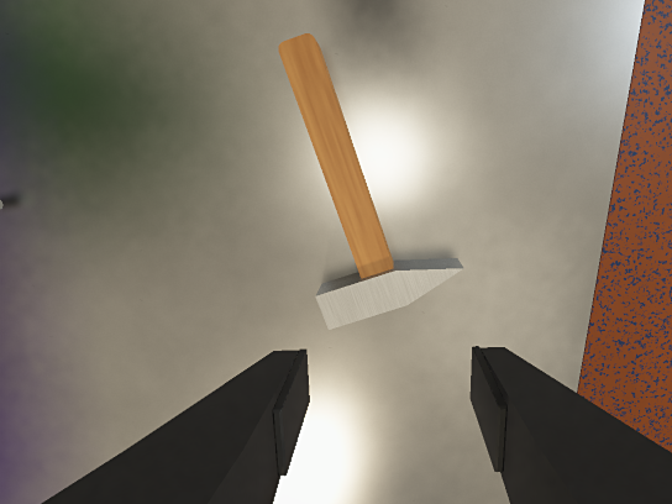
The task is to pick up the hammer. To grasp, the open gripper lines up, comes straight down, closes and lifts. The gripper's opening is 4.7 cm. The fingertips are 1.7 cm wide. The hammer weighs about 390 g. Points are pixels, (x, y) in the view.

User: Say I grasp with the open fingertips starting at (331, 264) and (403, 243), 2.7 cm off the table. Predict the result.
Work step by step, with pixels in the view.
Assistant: Way in: clear.
Between the pads: nothing. They close 0.8 cm short of it.
Answer: The fingers miss it, and close on air.
